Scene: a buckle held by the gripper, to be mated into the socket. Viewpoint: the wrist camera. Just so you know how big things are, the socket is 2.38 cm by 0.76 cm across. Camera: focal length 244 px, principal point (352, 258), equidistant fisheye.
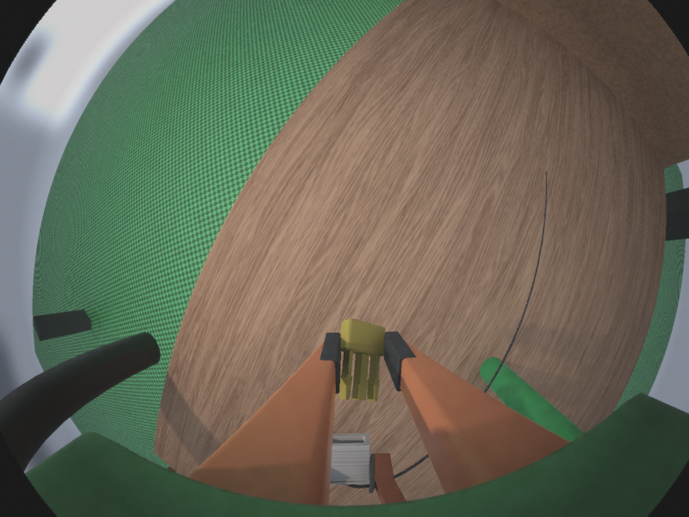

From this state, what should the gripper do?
Swing the buckle's rear end 5° to the left and 23° toward the viewer, pivoting on its tip. Turn it 31° clockwise, as seen from its rear end. Move the buckle 8.7 mm to the left and 6.0 mm toward the viewer. Then guide it straight in.

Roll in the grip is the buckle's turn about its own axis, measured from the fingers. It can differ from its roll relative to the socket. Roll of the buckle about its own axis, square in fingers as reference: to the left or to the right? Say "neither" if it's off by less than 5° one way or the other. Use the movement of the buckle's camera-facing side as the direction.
Right

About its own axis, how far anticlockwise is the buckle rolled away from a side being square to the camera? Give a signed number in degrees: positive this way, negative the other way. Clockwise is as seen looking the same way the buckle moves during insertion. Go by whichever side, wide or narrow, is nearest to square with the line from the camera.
+35
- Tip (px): (358, 400)
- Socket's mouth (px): (342, 439)
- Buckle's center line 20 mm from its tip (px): (361, 365)
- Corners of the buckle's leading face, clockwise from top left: (338, 398), (370, 400), (377, 401), (345, 399)
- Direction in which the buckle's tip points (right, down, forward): [-0.08, 0.85, -0.53]
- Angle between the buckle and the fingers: 122°
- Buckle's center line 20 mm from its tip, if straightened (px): (358, 366)
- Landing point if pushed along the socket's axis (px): (358, 434)
